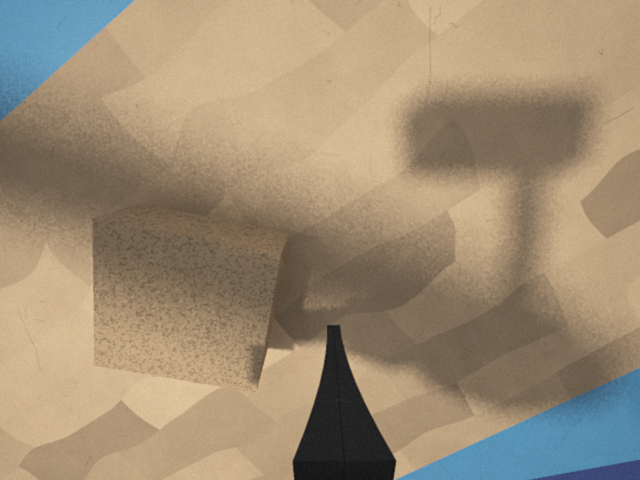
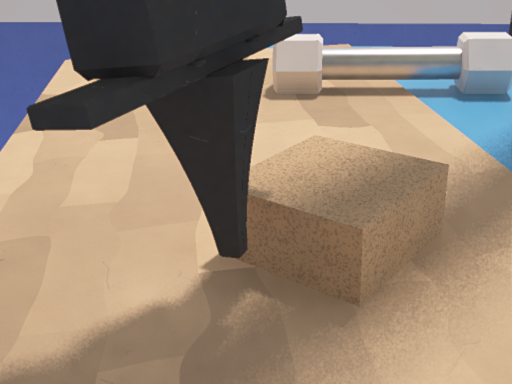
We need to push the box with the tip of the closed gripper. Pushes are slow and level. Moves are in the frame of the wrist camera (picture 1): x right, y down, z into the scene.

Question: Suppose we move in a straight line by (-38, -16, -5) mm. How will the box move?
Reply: It slides, and turns counterclockwise by about 10° (seen from above).
